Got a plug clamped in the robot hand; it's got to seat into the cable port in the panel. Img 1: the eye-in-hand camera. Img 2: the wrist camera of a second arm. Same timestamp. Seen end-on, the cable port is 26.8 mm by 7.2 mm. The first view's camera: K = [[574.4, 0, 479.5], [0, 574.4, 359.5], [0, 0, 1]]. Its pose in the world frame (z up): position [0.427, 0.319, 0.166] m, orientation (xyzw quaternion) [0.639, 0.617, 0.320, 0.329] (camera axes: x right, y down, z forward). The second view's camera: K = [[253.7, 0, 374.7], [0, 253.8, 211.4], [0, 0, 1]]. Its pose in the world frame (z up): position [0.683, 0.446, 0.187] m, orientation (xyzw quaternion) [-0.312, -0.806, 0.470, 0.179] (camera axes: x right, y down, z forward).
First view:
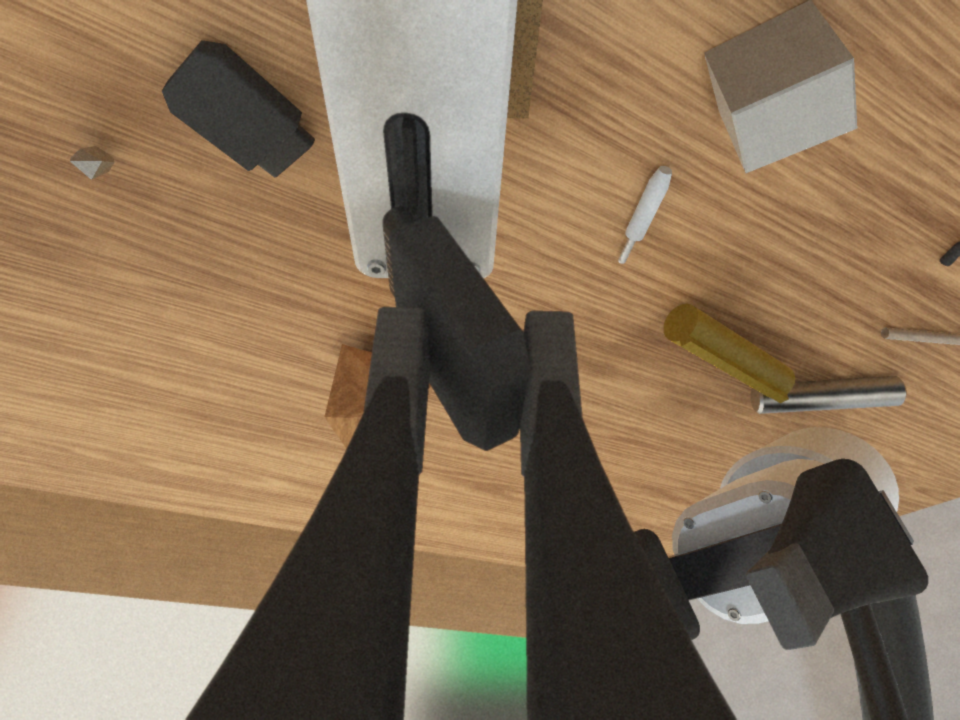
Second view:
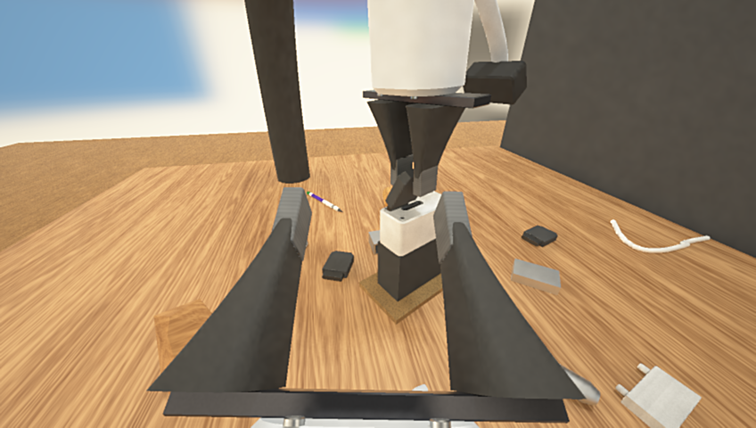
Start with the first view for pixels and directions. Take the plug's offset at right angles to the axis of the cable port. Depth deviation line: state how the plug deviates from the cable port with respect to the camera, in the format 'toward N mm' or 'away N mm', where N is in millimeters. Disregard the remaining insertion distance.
away 18.1 mm
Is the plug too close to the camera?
No.
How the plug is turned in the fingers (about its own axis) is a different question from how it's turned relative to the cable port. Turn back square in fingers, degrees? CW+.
-2°
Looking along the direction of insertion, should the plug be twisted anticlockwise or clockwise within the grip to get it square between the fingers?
anticlockwise
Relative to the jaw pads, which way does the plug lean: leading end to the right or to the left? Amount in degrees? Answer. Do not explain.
30 degrees left
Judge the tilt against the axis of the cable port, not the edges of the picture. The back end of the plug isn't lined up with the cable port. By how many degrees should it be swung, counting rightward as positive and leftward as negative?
-28°
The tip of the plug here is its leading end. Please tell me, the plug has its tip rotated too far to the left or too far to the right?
Too far to the left.
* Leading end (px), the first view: (399, 252)
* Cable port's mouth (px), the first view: (409, 176)
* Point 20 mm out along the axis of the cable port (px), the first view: (402, 243)
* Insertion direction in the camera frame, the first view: [0.00, -0.82, 0.58]
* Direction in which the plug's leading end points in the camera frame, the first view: [-0.48, -0.72, 0.49]
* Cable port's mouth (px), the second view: (412, 205)
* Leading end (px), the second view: (397, 205)
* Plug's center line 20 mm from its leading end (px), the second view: (405, 192)
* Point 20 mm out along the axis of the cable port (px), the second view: (413, 187)
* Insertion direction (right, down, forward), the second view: [0.01, 0.87, 0.49]
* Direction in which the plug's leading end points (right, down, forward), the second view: [-0.29, 0.58, 0.76]
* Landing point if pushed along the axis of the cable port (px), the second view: (397, 209)
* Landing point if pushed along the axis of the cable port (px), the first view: (400, 240)
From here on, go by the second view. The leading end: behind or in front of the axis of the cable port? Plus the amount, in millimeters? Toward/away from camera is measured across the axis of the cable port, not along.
10.5 mm in front
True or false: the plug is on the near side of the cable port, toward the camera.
True
